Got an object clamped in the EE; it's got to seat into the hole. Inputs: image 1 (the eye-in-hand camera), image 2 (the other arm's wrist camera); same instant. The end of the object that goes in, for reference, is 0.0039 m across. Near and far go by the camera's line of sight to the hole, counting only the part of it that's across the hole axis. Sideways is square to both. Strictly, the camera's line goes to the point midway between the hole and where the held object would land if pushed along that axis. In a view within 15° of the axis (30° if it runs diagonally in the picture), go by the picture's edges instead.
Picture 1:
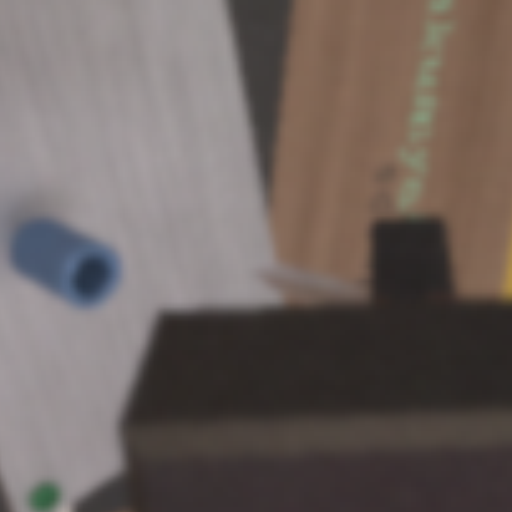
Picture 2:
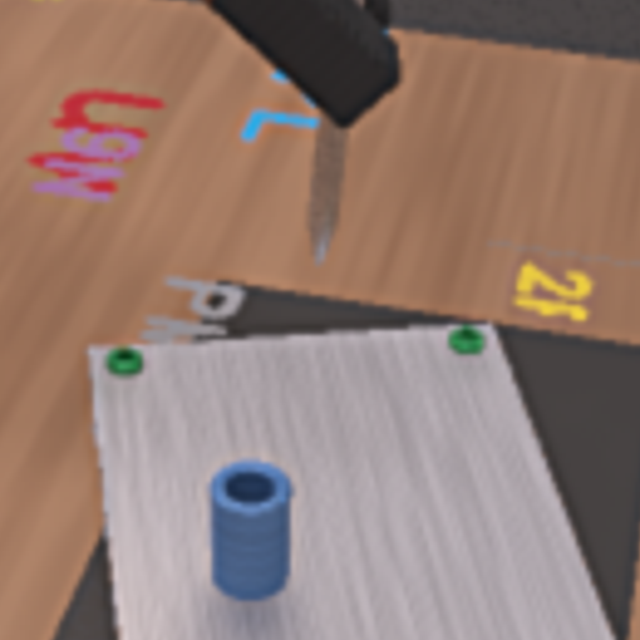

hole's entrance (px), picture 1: (93, 277)
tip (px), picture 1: (250, 270)
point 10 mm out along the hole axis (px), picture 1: (131, 297)
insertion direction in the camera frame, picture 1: [-0.74, -0.27, 0.62]
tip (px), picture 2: (318, 265)
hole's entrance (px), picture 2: (250, 484)
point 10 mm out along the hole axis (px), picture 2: (251, 423)
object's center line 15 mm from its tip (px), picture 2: (330, 150)
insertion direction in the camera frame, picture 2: [-0.04, 0.73, 0.69]
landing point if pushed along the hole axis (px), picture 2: (310, 448)
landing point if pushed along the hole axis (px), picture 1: (131, 216)
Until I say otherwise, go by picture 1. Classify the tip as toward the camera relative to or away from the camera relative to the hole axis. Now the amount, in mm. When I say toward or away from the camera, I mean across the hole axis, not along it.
away, 1 mm
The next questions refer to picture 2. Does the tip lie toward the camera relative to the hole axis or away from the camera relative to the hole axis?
away
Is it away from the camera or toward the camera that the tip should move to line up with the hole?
toward
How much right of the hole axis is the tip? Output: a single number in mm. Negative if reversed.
8
